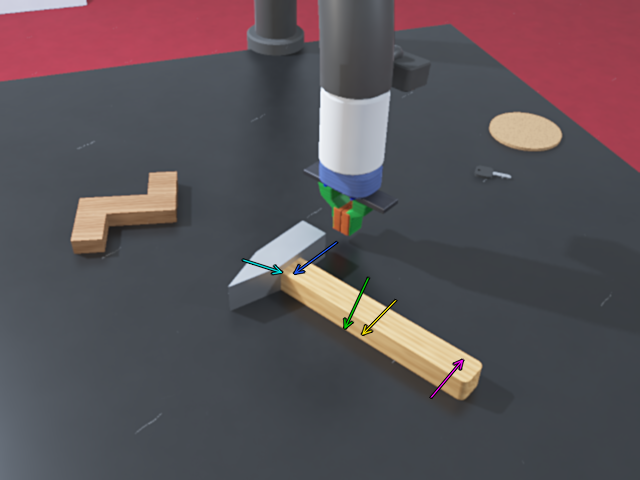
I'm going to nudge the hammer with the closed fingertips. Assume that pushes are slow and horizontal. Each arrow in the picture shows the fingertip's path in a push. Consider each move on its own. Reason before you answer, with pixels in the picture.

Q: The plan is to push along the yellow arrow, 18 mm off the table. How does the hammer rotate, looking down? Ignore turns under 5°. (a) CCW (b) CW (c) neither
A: Center of mass: (290, 267)
Path: (395, 300) to (362, 334)
Looking along the push, its line passes 106 mm left of the center of mass.
Pushing on the left turns it clockwise.
Answer: b

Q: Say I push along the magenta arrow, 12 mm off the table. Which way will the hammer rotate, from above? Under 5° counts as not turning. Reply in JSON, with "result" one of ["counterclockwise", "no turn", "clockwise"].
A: Center of mass: (290, 267)
Path: (431, 397) to (462, 360)
Looking along the push, its line passes 186 mm right of the center of mass.
Pushing on the right turns it counterclockwise.
Answer: {"result": "counterclockwise"}
